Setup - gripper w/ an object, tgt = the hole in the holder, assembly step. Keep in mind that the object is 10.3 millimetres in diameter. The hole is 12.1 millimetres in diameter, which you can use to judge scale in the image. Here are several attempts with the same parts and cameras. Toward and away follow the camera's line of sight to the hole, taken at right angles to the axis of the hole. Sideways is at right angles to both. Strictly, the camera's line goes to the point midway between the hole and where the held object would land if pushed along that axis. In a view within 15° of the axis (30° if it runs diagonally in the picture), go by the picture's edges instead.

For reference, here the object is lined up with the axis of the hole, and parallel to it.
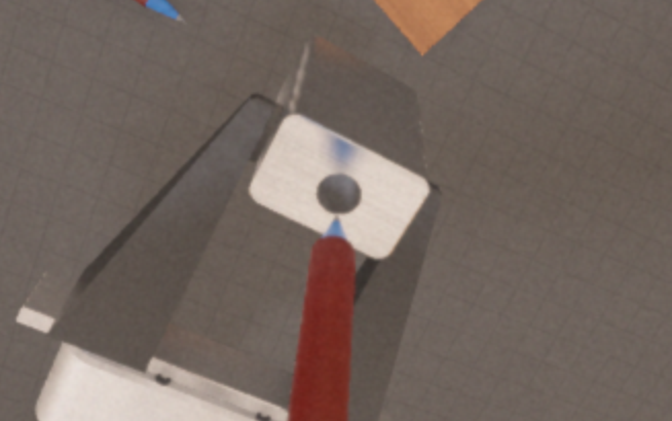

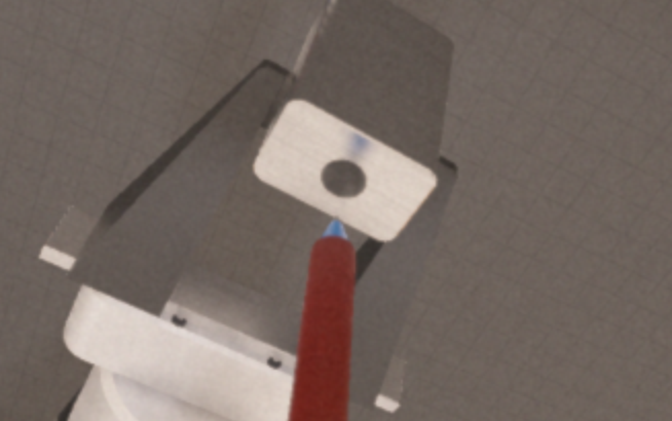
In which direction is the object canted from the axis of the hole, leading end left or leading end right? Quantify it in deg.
Left, 4.3°
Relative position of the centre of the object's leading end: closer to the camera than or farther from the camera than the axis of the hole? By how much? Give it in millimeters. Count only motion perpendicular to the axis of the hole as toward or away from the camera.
Farther, 4 mm

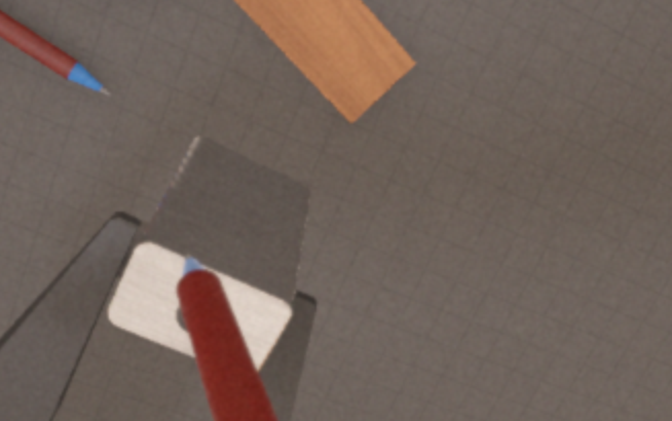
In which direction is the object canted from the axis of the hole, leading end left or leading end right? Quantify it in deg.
Left, 16.1°
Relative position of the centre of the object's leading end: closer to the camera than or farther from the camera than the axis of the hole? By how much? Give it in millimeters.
Closer, 17 mm

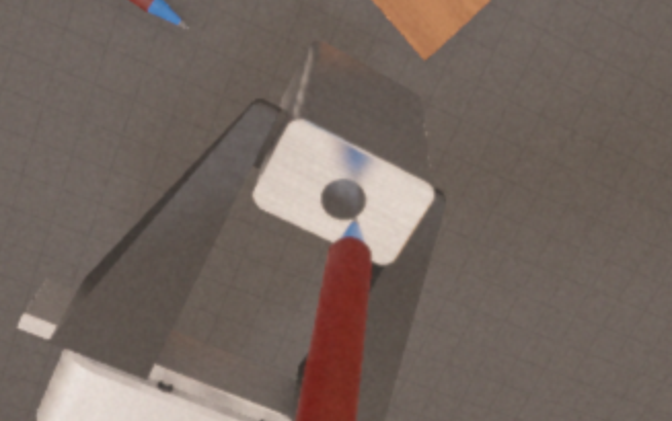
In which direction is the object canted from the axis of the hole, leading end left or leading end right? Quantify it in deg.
Right, 2.4°

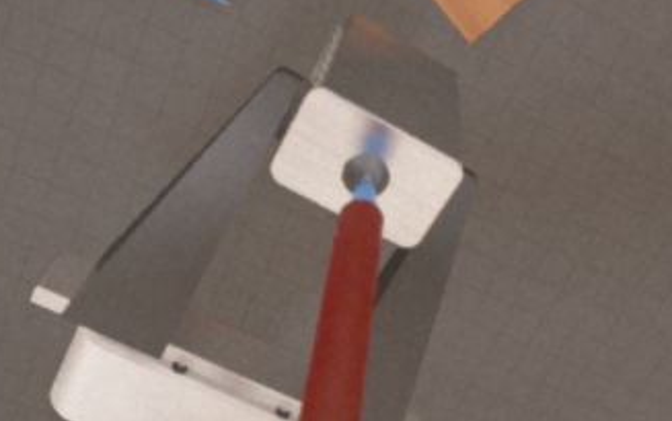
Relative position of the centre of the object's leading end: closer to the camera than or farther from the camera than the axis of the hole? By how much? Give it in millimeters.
Closer, 2 mm

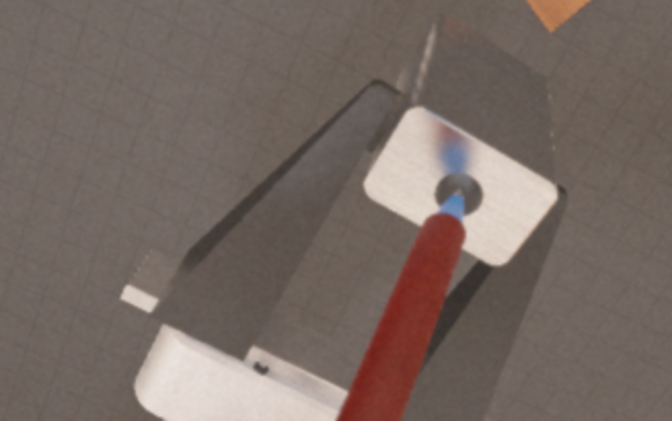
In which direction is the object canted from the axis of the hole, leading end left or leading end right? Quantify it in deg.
Right, 7.8°
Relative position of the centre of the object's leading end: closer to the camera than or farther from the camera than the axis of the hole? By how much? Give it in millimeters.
Closer, 1 mm

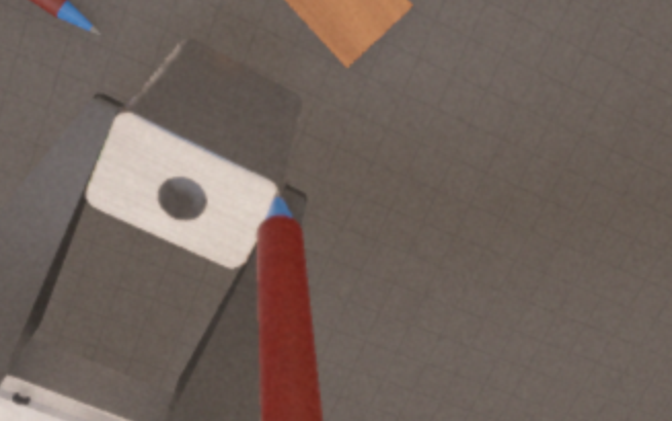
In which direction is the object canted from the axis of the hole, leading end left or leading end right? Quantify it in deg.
Left, 9.3°
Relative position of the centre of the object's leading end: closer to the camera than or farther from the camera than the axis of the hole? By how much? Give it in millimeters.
Closer, 13 mm

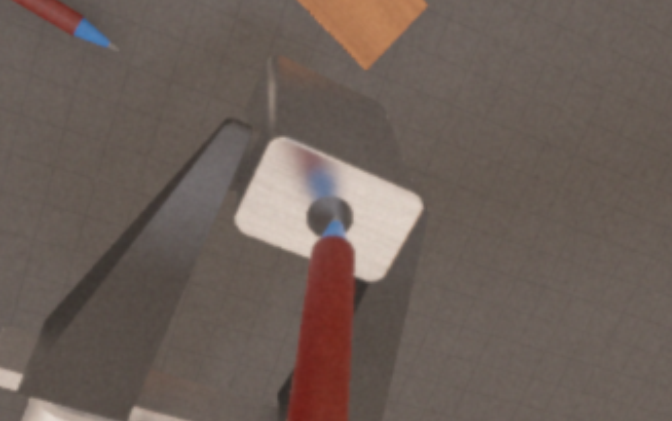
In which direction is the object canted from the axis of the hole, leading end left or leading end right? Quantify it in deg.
Right, 7.1°
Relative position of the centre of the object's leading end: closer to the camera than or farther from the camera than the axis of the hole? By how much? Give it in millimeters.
0 mm
